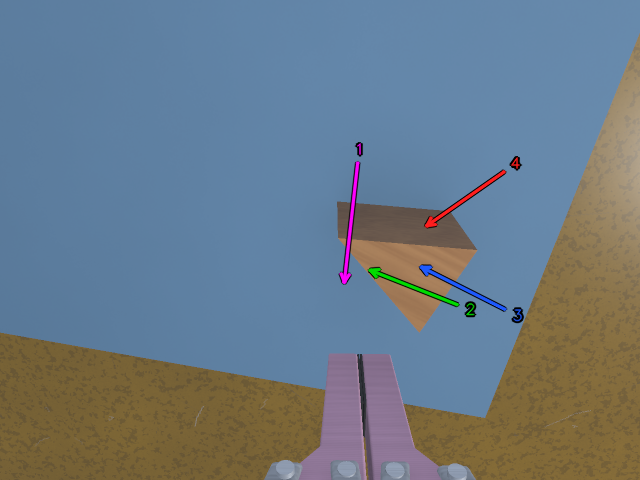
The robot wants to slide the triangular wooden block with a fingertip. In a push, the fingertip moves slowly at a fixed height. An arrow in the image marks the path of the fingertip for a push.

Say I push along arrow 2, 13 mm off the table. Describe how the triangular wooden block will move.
It slides, and turns clockwise by about 65° (seen from above).
